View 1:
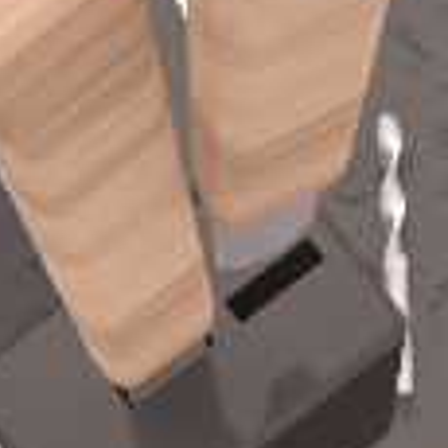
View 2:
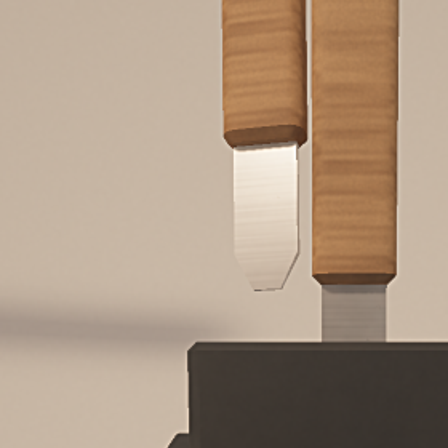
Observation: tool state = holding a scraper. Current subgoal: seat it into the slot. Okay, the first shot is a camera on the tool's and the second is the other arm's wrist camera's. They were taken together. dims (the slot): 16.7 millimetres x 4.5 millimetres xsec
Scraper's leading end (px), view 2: x=267, y=289
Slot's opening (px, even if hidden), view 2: x=259, y=344

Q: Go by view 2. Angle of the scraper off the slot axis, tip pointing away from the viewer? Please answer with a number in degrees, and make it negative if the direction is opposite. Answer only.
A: -7

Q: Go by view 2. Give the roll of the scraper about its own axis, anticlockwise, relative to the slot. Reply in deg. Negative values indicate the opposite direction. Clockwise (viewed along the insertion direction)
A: -10
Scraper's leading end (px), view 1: x=260, y=255
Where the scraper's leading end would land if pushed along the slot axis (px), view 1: x=264, y=288
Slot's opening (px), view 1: x=274, y=280
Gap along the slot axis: 12 mm
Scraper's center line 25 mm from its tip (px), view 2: x=266, y=180
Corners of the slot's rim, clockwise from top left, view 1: x=222, y=301, x=308, y=236, x=325, y=259, x=240, y=324
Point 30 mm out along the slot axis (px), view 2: x=257, y=208
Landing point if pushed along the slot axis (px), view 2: x=268, y=344
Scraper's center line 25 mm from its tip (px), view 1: x=267, y=192

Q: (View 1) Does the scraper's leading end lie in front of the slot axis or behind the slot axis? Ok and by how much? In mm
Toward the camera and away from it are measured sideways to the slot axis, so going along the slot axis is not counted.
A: In front, 1 mm
